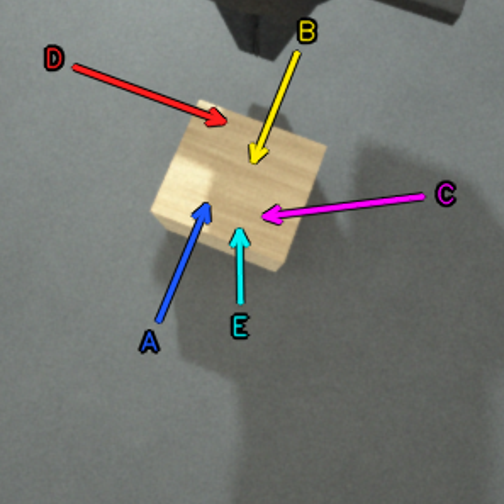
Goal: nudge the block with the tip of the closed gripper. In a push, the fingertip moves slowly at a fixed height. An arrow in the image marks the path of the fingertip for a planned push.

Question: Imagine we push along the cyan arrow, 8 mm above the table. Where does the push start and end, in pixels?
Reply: From [240, 302] to [239, 231]

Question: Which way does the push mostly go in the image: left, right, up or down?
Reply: up

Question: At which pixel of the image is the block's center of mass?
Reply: [239, 191]

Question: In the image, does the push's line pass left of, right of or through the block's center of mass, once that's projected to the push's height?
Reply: Through it

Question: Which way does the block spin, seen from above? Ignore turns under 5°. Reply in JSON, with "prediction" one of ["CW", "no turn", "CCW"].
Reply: {"prediction": "no turn"}
